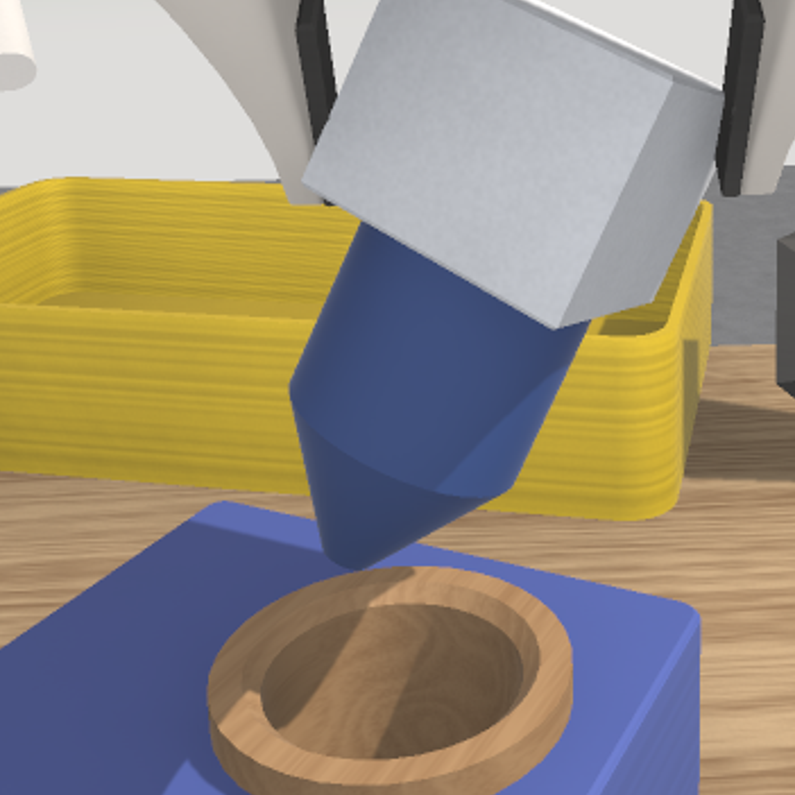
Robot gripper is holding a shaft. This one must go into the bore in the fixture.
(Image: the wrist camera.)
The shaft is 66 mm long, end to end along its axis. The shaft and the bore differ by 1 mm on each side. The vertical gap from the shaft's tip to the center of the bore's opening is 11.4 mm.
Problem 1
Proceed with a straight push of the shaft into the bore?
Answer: No. Tilt the shaft's top 26° to the left, pivoting on its bottom. Shift the shaft 0.0047 m to the right and 0.0042 m toward the viewer. Then push it straight in.
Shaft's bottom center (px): [346, 554]
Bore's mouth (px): [392, 660]
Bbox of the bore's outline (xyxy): [259, 589, 522, 747]
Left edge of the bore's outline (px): [259, 675]
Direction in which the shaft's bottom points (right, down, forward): [-0.42, 0.90, 0.13]
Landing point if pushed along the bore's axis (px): [351, 644]
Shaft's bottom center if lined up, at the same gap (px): [388, 569]
